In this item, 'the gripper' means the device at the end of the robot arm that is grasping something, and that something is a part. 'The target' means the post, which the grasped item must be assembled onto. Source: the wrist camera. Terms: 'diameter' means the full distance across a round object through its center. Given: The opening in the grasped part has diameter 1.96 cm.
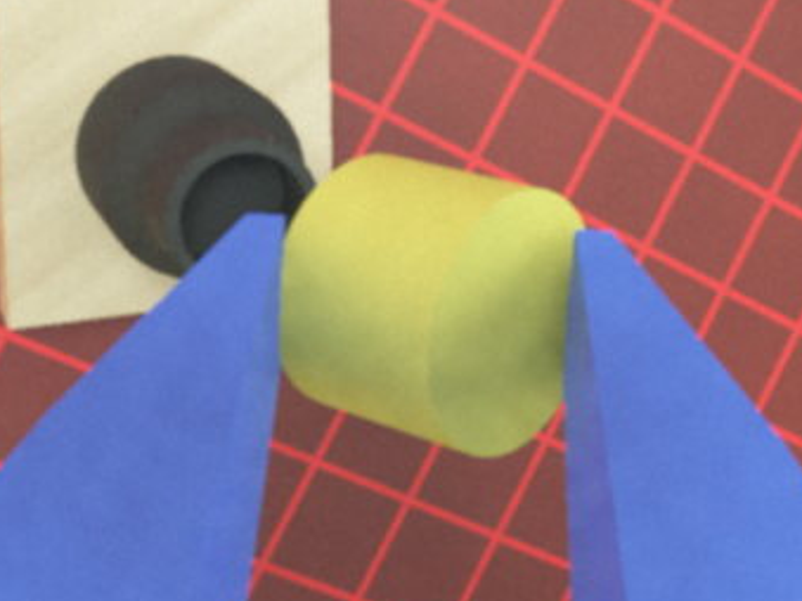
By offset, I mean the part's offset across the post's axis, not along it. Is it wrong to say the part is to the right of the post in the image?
No
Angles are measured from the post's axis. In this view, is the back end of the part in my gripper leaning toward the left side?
No
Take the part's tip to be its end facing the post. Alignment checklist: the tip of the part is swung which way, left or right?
left
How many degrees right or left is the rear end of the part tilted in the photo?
29° right.
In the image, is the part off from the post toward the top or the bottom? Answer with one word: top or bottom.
top
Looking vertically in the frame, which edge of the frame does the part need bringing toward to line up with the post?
The bottom edge
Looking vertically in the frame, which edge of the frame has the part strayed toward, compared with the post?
The top edge
